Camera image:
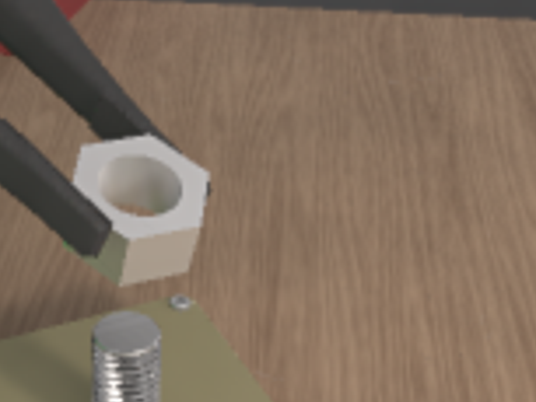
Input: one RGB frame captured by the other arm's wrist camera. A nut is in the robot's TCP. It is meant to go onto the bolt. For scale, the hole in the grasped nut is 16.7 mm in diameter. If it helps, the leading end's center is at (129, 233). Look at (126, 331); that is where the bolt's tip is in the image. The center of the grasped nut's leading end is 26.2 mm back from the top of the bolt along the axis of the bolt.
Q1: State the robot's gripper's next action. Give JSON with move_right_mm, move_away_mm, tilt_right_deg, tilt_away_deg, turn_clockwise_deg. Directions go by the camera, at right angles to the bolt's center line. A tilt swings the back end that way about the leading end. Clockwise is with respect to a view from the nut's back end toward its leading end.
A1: {"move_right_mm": -0.7, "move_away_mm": 0.3, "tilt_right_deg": -8, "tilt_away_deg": 13, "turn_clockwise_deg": 0}

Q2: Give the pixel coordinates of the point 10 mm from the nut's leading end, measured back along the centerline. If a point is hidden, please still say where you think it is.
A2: (137, 198)

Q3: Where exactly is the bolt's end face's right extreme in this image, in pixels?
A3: (158, 331)

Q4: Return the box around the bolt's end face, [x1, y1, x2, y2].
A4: [94, 311, 158, 352]

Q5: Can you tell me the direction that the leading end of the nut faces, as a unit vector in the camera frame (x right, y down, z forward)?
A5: [-0.13, 0.54, 0.83]

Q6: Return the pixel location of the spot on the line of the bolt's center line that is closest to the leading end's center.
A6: (126, 232)

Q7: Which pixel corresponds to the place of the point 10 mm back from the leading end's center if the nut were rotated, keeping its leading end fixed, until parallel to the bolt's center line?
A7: (130, 191)

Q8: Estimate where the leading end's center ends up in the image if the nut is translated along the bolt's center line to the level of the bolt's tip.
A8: (129, 332)
